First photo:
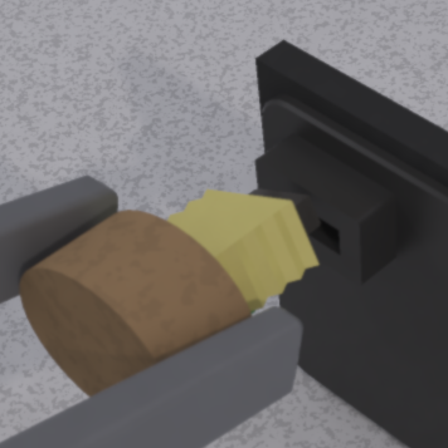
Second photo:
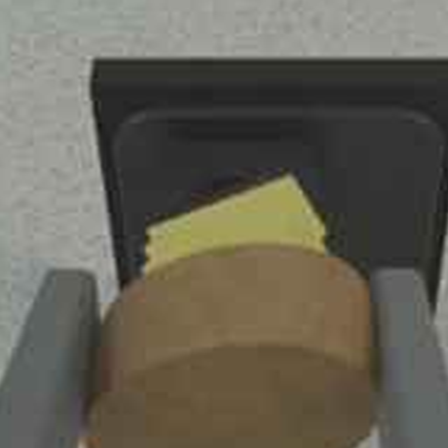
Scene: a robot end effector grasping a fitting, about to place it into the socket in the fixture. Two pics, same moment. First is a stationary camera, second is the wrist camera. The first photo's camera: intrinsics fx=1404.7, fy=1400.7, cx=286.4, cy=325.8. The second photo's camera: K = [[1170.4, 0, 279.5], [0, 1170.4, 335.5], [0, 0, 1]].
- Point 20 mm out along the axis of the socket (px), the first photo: (217, 289)
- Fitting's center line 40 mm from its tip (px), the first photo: (94, 348)
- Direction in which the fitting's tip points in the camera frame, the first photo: [0.71, -0.56, 0.44]
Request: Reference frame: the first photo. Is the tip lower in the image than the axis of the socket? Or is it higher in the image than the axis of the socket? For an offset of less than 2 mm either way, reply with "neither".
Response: Higher
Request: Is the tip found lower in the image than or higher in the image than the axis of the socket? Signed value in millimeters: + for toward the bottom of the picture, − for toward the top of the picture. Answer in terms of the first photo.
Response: -4.0
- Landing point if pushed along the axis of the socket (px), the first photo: (304, 194)
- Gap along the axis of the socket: 3.4 mm
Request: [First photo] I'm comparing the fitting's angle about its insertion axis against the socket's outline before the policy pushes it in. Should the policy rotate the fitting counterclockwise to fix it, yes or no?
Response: No.
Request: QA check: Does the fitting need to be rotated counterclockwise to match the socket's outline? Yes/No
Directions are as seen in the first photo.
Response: No
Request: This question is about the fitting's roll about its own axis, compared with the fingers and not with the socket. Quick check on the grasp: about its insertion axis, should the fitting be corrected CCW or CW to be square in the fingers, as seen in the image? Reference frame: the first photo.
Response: CW
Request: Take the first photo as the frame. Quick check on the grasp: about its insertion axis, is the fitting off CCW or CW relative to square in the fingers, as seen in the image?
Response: CCW
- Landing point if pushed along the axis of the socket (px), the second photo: (238, 185)
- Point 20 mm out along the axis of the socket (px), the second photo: (238, 315)
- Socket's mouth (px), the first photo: (307, 222)
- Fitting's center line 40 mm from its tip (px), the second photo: (229, 424)
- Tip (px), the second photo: (237, 201)
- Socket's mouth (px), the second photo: (241, 216)
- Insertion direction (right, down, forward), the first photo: [0.71, -0.56, 0.44]
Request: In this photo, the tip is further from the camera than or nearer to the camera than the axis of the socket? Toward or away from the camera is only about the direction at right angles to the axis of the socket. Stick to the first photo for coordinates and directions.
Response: Nearer
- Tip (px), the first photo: (289, 205)
